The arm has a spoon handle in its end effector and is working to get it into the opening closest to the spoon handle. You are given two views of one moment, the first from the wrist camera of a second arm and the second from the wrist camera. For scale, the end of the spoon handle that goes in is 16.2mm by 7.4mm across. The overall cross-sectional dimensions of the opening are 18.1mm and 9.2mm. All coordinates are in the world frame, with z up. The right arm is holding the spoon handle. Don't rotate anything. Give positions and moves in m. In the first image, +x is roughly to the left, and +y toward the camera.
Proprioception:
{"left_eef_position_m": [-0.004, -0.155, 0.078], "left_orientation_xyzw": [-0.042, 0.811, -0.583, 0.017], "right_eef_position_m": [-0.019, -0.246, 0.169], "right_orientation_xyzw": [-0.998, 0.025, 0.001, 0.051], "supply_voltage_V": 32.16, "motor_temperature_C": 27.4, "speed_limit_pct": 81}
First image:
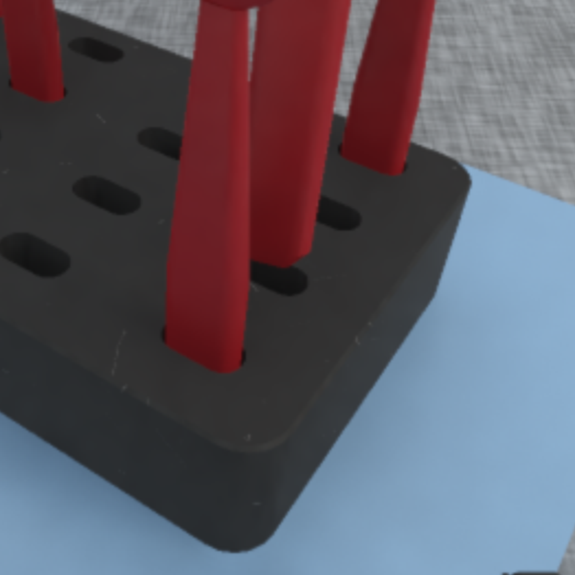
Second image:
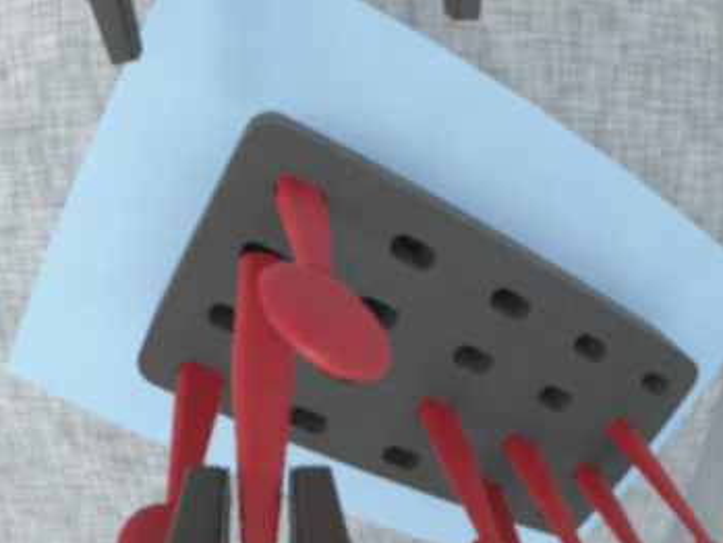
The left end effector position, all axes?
[-0.004, -0.155, 0.078]
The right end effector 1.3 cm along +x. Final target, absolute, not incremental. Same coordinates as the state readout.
[-0.006, -0.246, 0.169]
